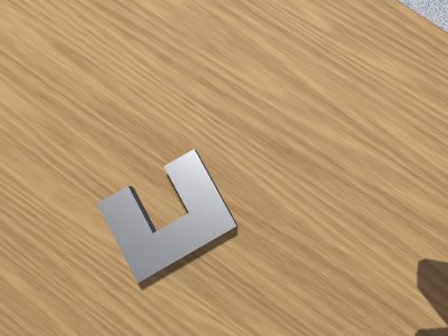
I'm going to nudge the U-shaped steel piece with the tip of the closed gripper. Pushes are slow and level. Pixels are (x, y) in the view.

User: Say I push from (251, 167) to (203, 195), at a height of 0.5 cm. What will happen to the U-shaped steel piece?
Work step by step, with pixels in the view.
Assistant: In the view, it goes mostly left.
The center of mass is at (170, 218).
The push's line passes through the center of mass.
Pushing left, through the center of mass, slides it with almost no turn.
Answer: It slides along with almost no turn.
